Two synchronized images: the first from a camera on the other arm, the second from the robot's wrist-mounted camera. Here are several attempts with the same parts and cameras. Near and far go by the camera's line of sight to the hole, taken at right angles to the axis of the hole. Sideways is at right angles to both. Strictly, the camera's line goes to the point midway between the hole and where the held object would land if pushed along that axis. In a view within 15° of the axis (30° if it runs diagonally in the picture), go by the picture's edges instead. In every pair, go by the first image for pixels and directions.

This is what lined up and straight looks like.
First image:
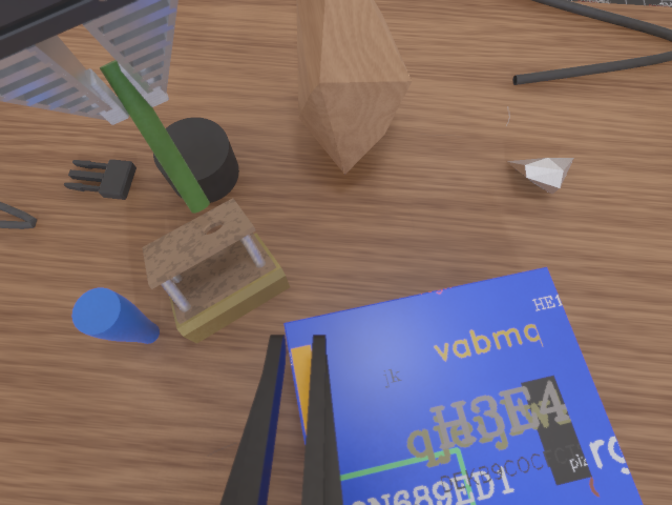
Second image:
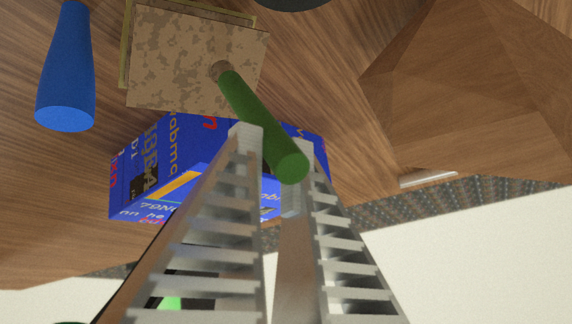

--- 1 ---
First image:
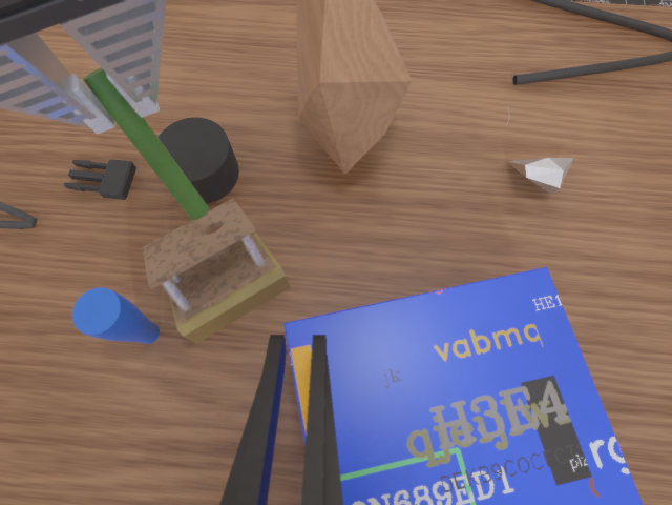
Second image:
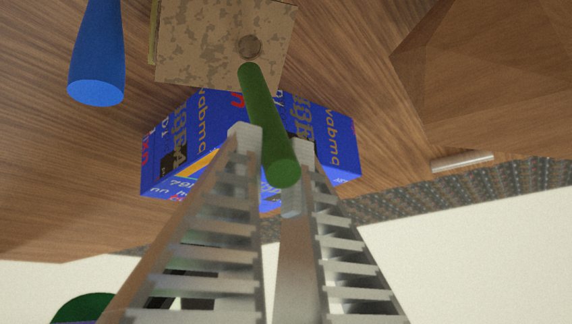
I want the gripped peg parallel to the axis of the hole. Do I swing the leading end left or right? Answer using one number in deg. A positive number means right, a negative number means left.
-4
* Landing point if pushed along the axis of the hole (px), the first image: (213, 234)
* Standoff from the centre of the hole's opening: 12.2 mm

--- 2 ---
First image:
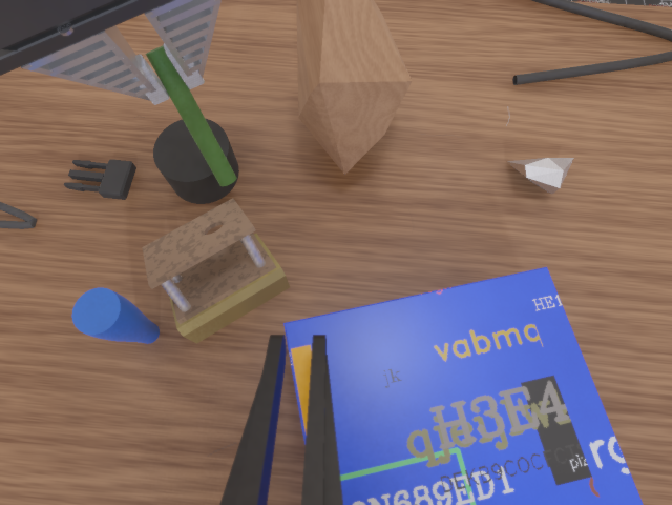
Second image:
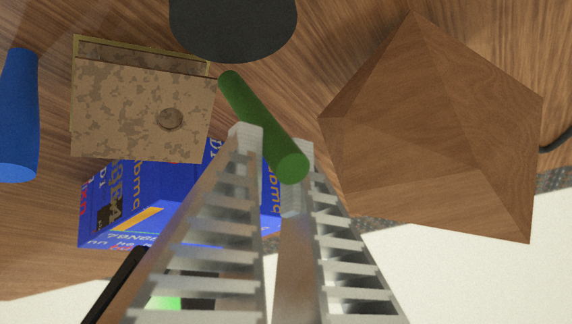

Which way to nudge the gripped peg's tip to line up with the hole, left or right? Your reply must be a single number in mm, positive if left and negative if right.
17.9

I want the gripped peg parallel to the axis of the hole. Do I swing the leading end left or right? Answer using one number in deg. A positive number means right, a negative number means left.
0
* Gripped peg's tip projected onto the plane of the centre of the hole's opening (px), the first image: (235, 194)
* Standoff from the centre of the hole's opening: 8.2 mm

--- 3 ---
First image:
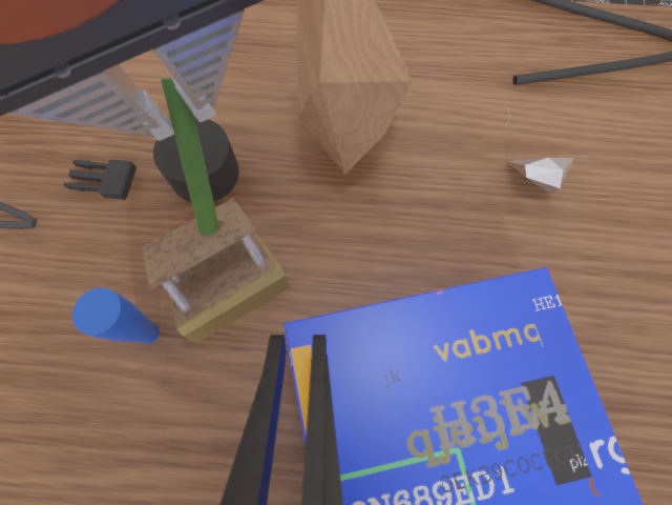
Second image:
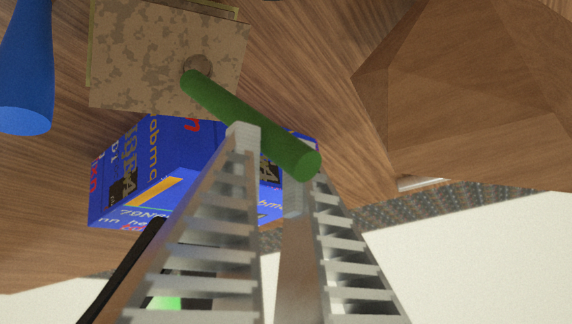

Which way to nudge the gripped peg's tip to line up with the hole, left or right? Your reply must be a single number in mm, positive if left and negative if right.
-2.1

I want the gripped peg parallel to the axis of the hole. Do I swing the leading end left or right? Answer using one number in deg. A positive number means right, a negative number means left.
17
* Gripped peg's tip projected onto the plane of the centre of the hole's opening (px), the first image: (211, 232)
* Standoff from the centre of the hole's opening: 1.7 mm
